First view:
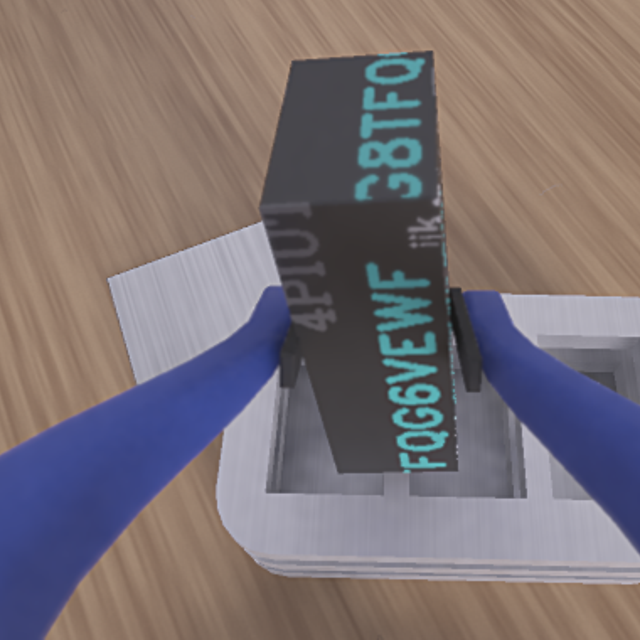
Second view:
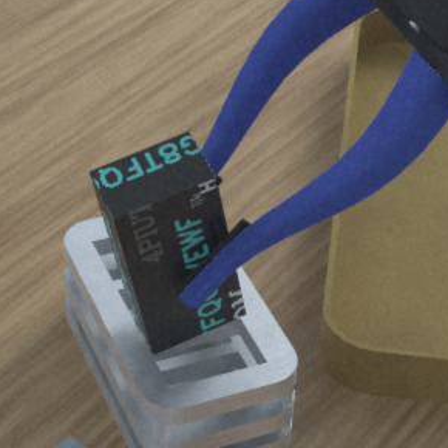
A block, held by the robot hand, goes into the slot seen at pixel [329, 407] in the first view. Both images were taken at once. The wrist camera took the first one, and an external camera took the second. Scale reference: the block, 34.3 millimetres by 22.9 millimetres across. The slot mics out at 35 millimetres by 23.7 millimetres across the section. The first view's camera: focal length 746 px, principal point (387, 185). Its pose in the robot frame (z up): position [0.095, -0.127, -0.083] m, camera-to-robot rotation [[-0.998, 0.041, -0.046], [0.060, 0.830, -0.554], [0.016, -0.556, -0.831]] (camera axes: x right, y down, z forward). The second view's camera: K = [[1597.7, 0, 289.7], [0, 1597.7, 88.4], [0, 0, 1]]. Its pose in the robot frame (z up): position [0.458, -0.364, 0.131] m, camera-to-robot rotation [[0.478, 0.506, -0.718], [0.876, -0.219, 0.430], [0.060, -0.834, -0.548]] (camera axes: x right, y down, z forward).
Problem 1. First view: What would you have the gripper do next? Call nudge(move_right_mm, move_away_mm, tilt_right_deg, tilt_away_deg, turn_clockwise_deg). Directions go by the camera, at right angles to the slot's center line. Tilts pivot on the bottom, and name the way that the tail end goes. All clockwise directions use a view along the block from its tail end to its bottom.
nudge(-14.7, -0.1, 6, -14, 0)
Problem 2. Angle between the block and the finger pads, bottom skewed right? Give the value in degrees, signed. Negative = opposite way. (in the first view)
6.8
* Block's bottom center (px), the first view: (399, 393)
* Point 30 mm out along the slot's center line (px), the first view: (321, 355)
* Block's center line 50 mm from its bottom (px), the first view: (372, 223)
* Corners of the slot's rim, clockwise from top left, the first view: (282, 328), (386, 331), (383, 495), (265, 493)
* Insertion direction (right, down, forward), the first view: [-0.02, 0.56, 0.83]
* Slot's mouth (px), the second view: (206, 352)
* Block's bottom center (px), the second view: (188, 311)
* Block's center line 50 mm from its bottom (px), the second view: (163, 217)
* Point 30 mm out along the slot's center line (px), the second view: (209, 284)
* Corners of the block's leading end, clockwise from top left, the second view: (130, 307), (220, 268), (246, 315), (153, 356)
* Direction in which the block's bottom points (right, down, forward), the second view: [0.11, 0.70, 0.71]
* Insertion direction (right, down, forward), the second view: [-0.06, 0.83, 0.55]
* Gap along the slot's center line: 6 mm
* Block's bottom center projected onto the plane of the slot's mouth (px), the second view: (187, 325)
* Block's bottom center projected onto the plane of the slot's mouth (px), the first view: (398, 403)
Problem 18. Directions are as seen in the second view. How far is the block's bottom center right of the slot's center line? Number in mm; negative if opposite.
-7
